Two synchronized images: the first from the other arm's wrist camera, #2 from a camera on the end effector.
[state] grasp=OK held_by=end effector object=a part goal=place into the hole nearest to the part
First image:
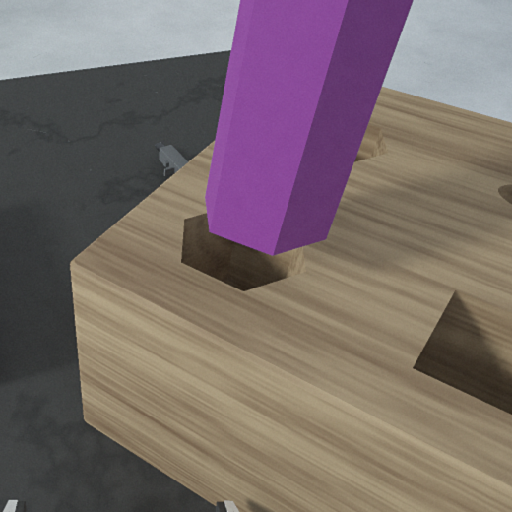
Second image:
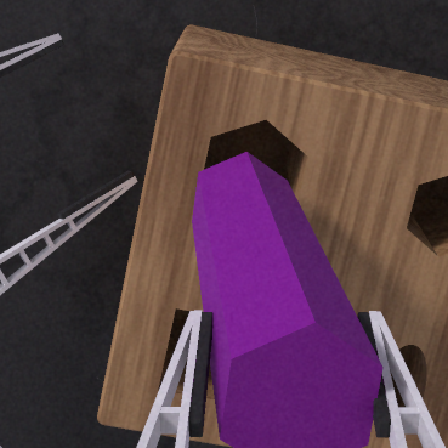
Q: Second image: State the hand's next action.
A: Swing the part's back end 5.8° to the left, pivoting on its leading end. Roll it 4.5° clockwise, as seen from its back end. Move the part 4.7 mm to the right and 4.3 mm toward the viewer. Then guide it straight in.
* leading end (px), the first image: (263, 217)
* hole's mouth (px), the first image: (242, 244)
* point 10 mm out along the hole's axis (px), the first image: (248, 213)
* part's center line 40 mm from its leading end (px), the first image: (310, 40)
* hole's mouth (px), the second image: (253, 174)
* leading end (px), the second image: (239, 201)
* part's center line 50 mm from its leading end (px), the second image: (261, 270)
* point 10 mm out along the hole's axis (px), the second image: (254, 183)
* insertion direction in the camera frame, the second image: [-0.04, -0.22, 0.97]
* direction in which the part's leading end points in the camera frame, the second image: [-0.14, -0.24, 0.96]
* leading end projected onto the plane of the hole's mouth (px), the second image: (239, 187)
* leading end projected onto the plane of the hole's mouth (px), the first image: (253, 258)
